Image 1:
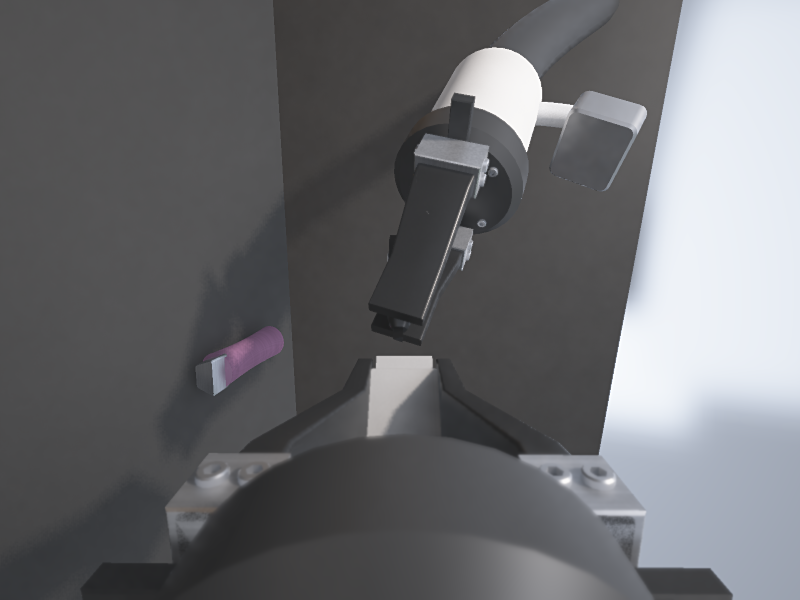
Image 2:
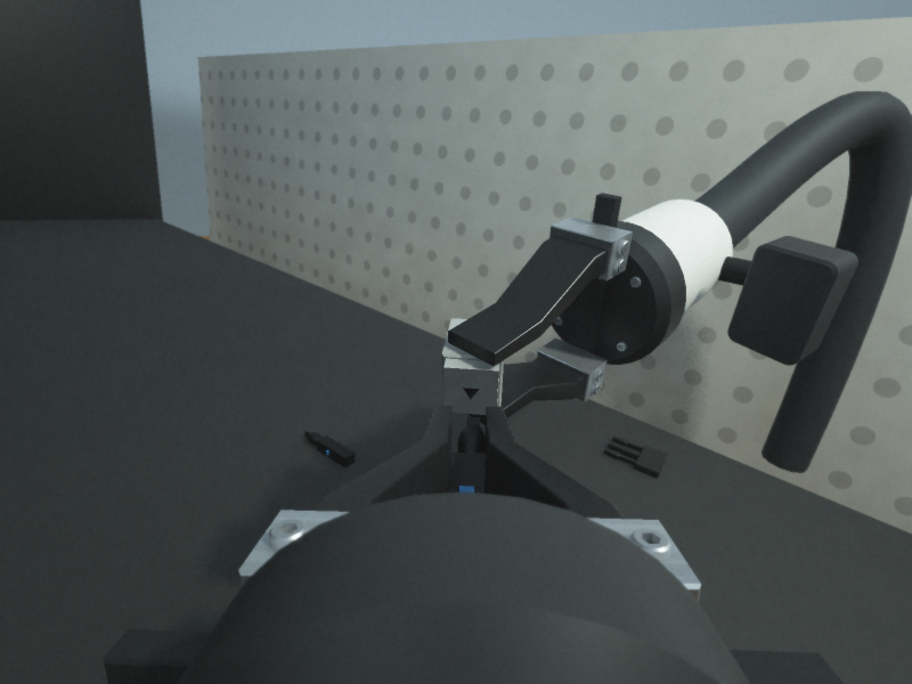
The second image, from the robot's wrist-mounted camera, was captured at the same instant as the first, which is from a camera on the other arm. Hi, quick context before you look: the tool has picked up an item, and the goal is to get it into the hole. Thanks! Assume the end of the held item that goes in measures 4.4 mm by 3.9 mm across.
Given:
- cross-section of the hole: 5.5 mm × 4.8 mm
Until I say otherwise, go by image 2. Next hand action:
Twist the item 2 deg clockwise, as seen from its rear end. Shift the item 2.4 mm left and 1.7 mm toward the camera. Then guide it straight in.
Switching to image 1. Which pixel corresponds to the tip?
(399, 339)
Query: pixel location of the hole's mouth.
(404, 369)
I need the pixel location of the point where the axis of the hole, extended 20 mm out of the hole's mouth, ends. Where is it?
(404, 327)
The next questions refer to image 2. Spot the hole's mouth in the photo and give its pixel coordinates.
(470, 392)
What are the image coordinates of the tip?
(473, 419)
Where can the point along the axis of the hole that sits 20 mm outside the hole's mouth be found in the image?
(465, 430)
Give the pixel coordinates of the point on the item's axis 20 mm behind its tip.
(470, 463)
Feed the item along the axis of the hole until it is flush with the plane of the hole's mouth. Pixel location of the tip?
(476, 397)
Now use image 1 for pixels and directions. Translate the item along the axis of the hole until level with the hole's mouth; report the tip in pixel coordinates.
(399, 366)
